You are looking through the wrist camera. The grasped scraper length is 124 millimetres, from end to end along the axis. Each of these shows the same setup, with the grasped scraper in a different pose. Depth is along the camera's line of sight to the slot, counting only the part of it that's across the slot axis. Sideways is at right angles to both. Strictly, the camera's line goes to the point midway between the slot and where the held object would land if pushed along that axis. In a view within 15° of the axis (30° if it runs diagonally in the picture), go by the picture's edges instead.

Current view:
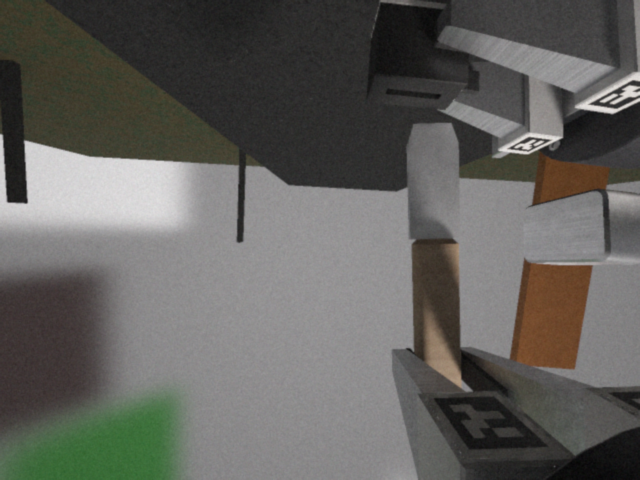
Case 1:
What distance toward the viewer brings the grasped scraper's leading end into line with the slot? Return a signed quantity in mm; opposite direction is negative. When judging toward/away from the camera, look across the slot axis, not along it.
7.2
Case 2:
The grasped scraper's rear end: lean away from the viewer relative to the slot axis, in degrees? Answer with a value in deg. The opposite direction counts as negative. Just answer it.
9
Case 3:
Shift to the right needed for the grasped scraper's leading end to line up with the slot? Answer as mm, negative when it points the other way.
-7.3
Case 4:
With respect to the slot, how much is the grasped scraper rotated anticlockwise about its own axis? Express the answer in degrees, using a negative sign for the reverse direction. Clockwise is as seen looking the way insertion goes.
1
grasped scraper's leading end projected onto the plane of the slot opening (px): [432, 103]

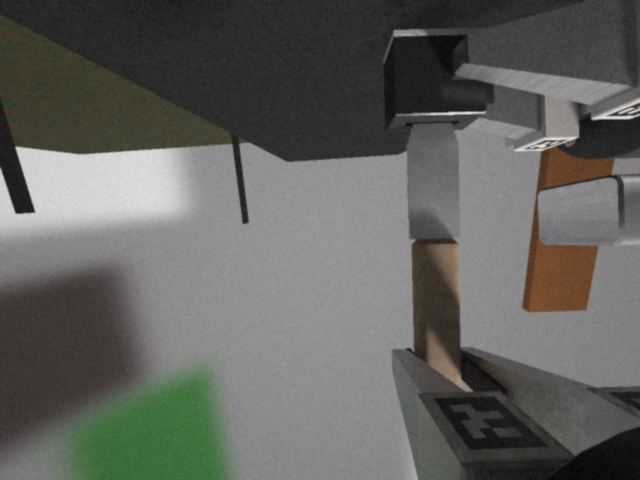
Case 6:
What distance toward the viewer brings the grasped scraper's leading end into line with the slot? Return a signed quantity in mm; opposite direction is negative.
0.0
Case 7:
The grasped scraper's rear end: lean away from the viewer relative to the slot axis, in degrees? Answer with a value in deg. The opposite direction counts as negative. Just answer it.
0
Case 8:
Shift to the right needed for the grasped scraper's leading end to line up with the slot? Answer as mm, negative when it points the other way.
0.0
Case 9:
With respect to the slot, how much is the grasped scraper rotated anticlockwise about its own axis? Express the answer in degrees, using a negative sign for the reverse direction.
0
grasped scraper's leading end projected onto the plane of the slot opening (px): [431, 123]

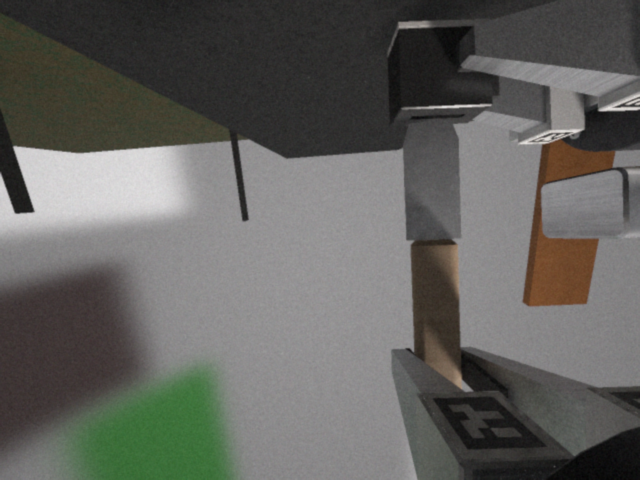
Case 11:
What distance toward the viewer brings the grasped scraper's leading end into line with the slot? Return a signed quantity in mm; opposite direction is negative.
-3.7
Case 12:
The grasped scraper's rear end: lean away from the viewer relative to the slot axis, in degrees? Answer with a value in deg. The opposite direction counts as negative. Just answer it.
1
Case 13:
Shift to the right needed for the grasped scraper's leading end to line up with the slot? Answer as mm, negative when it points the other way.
2.9
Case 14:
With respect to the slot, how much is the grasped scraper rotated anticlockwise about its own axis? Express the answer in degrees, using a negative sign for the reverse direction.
14
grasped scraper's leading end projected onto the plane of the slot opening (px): [428, 114]

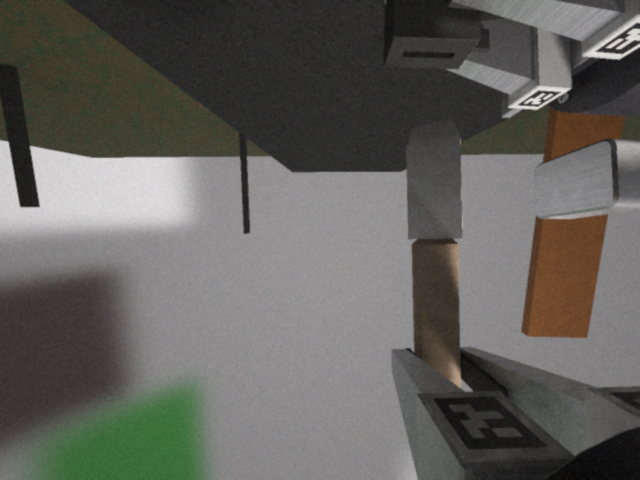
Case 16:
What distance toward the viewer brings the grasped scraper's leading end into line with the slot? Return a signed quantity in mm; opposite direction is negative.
-1.7
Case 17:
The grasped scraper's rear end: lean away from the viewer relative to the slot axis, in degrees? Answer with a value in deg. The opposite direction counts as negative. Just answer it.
5
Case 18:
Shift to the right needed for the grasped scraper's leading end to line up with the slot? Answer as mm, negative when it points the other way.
-1.6
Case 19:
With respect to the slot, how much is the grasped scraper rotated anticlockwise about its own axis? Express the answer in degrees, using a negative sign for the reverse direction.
32
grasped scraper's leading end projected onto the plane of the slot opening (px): [432, 50]
